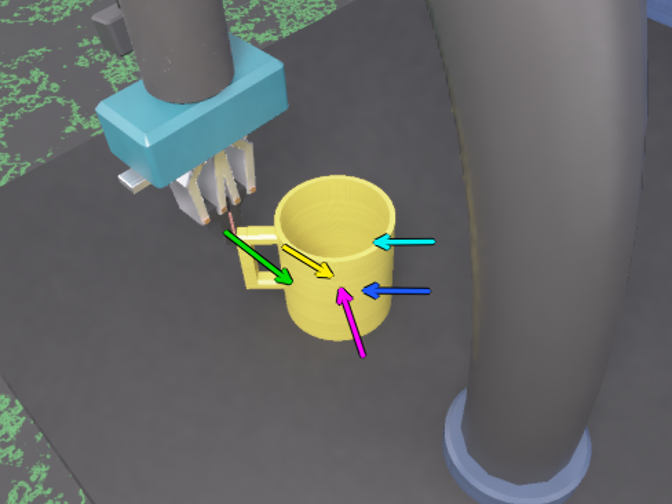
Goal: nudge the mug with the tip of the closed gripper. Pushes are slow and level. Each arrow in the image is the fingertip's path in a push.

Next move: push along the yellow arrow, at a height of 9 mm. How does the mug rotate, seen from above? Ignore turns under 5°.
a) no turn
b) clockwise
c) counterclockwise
b

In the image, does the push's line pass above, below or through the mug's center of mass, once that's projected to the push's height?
Above it

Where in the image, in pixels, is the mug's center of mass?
(328, 266)

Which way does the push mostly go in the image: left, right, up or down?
right
